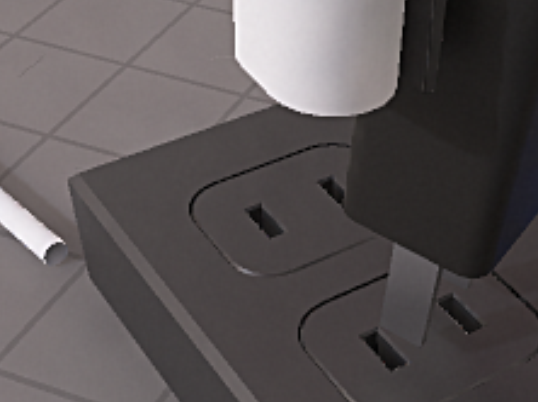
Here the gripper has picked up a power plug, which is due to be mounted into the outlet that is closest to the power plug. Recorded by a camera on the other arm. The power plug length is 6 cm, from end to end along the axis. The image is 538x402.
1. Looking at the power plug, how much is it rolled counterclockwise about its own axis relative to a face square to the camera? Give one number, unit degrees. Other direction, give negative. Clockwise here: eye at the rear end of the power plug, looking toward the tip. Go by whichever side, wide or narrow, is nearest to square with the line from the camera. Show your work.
Across its tip, its midline runs from (406, 295) to (446, 316)
Square to the camera, that would run from (403, 300) to (449, 311)
So it's rolled about 21° clockwise
=> -21

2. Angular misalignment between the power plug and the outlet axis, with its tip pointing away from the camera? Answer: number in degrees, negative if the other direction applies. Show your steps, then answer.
Tip at (426, 306)
30 mm back along its center line: (464, 133)
If it were straight, that would be at (433, 120)
The difference has a component of 10.5 px towards the camera
At about 5.0 px/mm, that's 10.5 / 5.0 = 2.1 mm
Its rear end leans asin(2.1 / 30) = 4° that way, so its tip points away from the camera
=> +4

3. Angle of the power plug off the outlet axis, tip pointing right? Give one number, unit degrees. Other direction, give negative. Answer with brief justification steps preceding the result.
Tip at (426, 306)
30 mm back along its center line: (464, 133)
If it were straight, that would be at (433, 120)
The difference has a component of 32.1 px right
At about 8.62 px/mm, that's 32.1 / 8.62 = 3.7 mm
Its rear end leans asin(3.7 / 30) = 7° that way, so its tip points left
=> -7

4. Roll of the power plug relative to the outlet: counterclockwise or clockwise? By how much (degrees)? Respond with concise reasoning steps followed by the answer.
Across its tip, its midline runs from (406, 295) to (446, 316)
Matched to the outlet, that would run from (413, 290) to (439, 321)
So it's rolled about 26° counterclockwise
=> counterclockwise, 26°

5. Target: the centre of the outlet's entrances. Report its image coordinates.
(423, 330)

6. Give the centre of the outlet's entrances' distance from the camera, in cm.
16.2 cm

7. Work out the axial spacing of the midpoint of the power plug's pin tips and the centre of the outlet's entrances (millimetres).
4.5 mm

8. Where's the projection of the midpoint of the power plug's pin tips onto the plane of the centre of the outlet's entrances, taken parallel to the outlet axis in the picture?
(425, 329)
